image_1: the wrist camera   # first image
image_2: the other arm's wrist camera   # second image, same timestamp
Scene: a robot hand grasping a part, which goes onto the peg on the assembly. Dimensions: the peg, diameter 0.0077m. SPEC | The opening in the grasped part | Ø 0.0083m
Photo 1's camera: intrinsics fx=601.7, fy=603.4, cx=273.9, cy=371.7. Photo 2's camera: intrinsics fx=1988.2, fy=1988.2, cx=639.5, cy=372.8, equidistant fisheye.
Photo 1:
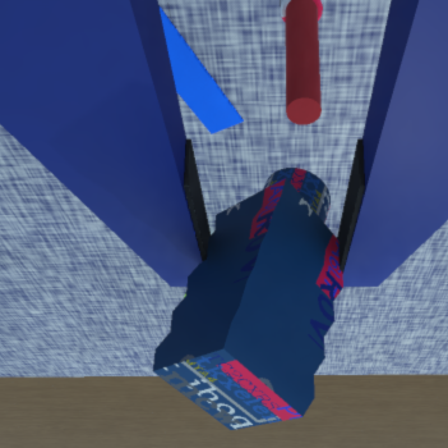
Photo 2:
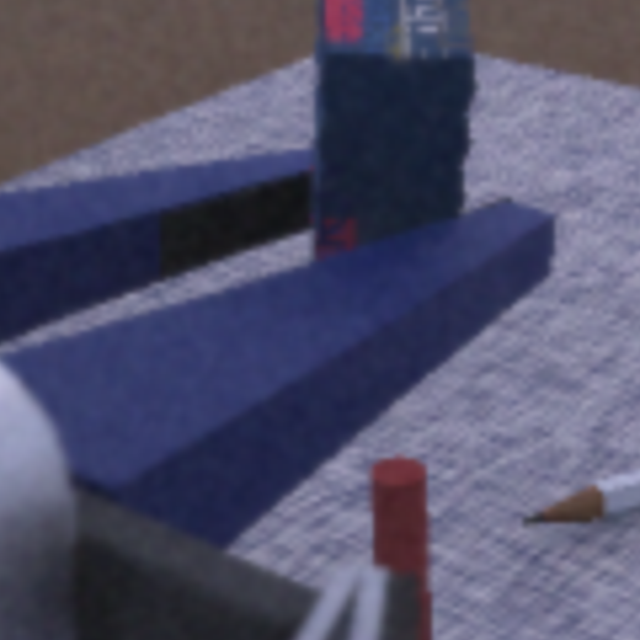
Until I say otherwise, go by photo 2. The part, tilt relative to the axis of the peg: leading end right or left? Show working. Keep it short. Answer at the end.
Leading end at (377, 310)
30 mm back along its center line: (389, 122)
If it were straight, that would be at (370, 85)
The difference has a component of 17.9 px right
At about 8.42 px/mm, that's 17.9 / 8.42 = 2.1 mm
Its back end leans asin(2.1 / 30) = 4° that way, so its leading end points left
Final answer: left

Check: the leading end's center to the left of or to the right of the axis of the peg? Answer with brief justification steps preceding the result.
Leading end at (377, 310), peg at (398, 470)
Gap along the axis ≈ 26.4 mm
Pushed straight on, it lands at (384, 491)
Its miss has a component of 15.0 px left
Scale that way ≈ 7.46 px/mm
Offset = 15.0 / 7.46 = 2.0 mm
Final answer: left

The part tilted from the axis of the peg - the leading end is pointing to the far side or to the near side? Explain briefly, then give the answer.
If it were straight, the part would be seen about 65° from end-on
It's seen about 47° from end-on
Its back end leans 65 - 47 = 18° to the near side, so its leading end points to the far side
Final answer: far side

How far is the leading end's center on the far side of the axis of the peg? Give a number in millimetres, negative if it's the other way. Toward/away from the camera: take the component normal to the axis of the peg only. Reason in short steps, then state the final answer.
Photo 2: leading end at (377, 310), peg at (398, 470)
Photo 1: leading end at (297, 195), peg at (303, 111)
Let g be the gap along the axis, d the offset away from photo 2's camera, and s the offset to the right in photo 2
s ≈ -2.0 mm
In photo 2 it looks 20.3 mm out along the axis: 0.87 g + 0.49 d = 20.3
In photo 1 it looks -1.6 mm across the axis (right is positive): 0.59 d - 0.81 s = -1.6
Solving: g = 26.4 mm, d = -5.5 mm
Final answer: -5.5
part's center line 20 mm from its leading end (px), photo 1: (271, 270)
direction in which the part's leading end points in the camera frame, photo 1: [0.25, -0.81, 0.53]
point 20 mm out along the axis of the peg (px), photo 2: (393, 337)
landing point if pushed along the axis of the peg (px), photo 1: (295, 91)
